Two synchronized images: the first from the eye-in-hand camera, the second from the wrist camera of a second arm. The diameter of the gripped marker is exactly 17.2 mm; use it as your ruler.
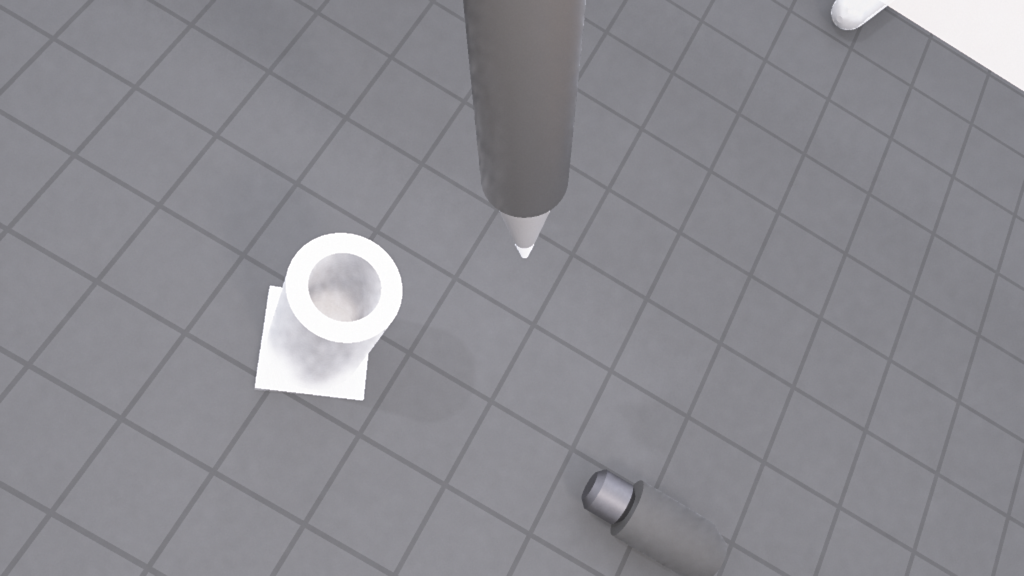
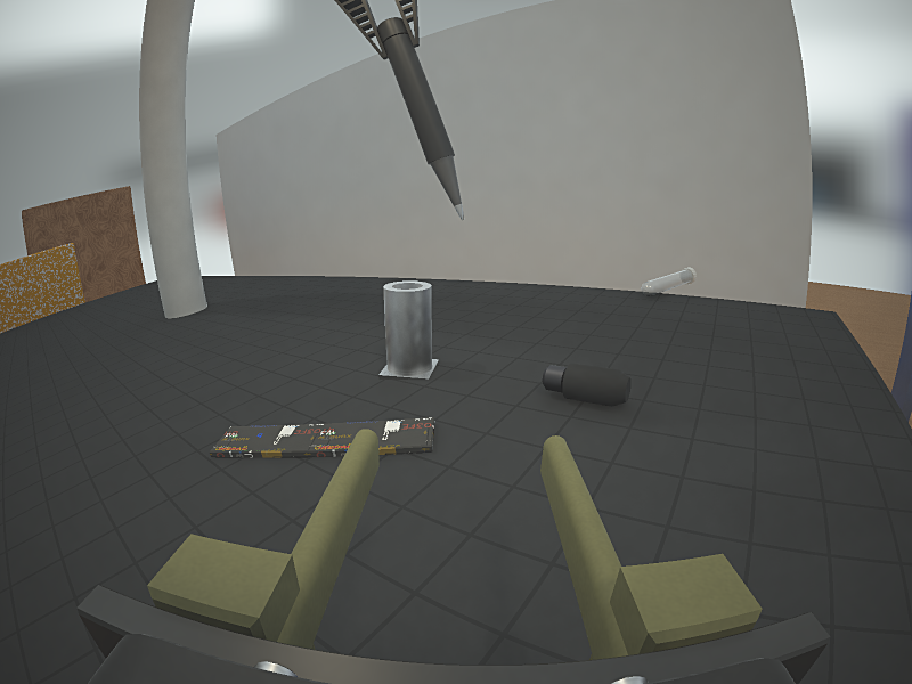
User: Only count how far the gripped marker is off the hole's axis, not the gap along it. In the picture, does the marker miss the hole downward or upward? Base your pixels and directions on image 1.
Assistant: It misses downward in the picture.

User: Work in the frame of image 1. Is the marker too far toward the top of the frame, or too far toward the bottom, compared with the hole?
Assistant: Too far toward the bottom

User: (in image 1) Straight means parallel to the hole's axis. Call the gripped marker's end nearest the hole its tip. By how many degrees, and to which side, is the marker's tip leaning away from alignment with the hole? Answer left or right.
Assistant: 20 degrees, right

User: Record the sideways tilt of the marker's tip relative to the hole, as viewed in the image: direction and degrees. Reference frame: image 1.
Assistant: Right, 20°

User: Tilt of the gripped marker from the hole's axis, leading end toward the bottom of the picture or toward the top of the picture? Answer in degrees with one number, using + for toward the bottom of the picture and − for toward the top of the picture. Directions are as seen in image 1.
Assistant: +1
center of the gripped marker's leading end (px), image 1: (524, 254)
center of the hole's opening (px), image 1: (345, 286)
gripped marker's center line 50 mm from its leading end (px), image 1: (524, 150)
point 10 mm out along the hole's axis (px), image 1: (351, 274)
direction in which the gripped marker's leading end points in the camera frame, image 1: [0.00, 0.35, 0.94]
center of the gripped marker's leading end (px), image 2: (463, 220)
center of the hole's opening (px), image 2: (407, 285)
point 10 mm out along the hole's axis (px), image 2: (407, 270)
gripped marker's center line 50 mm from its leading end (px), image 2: (435, 143)
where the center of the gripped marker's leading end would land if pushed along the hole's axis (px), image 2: (462, 288)
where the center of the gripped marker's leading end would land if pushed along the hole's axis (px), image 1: (472, 308)

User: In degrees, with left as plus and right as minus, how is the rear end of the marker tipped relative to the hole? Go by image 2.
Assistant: +20°

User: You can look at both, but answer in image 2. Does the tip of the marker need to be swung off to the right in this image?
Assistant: No.
